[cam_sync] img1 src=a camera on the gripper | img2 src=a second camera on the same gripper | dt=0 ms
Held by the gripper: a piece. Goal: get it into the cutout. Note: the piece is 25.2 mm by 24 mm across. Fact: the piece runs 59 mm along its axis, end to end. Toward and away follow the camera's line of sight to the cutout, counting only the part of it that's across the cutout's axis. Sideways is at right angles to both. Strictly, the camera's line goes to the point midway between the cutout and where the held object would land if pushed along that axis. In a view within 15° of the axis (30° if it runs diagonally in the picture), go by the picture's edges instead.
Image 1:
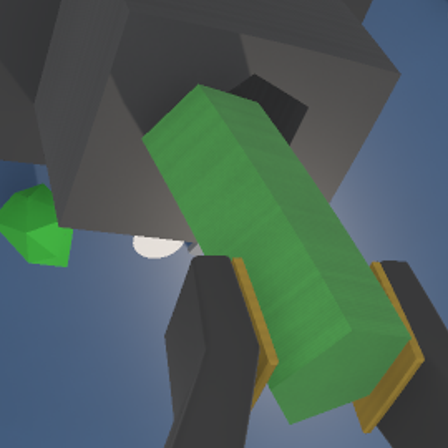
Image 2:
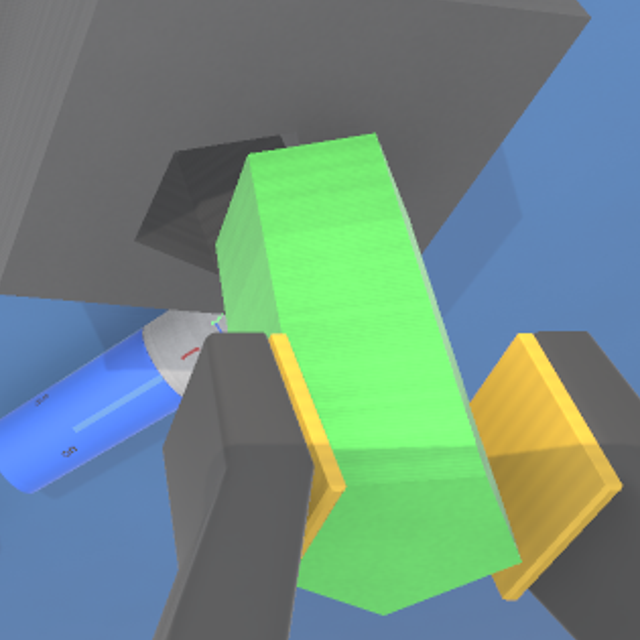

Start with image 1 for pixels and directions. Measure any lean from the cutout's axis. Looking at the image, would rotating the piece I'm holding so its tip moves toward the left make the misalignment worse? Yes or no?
Yes
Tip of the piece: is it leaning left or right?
Left.
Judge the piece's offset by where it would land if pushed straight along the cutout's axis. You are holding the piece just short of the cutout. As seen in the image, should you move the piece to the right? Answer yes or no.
Yes
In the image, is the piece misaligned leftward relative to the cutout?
Yes
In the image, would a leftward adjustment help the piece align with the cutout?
No
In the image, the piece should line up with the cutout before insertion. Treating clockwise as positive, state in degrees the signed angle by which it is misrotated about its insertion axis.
-7°
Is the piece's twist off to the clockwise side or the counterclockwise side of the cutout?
counterclockwise
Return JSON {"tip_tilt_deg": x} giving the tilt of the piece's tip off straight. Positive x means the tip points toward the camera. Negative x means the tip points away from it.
{"tip_tilt_deg": 6}
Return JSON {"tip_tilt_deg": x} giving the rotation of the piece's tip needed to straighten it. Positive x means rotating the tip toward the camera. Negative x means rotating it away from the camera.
{"tip_tilt_deg": -6}
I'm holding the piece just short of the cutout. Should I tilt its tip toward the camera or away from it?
Away from the camera.
